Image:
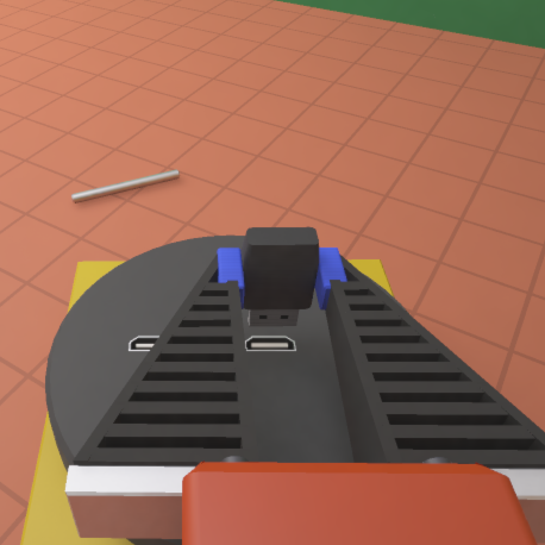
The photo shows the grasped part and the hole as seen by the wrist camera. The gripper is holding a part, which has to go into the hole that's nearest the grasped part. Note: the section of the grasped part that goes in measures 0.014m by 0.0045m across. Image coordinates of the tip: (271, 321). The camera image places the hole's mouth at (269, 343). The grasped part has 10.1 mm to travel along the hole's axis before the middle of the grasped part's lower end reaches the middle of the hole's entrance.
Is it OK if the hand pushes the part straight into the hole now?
Yes. It's lined up and straight, so slide it straight in.
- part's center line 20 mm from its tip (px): (277, 272)
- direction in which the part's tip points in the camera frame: [0.03, 0.75, 0.66]
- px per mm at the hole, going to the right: 3.3
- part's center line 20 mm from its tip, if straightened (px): (277, 272)
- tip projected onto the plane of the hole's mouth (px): (268, 343)
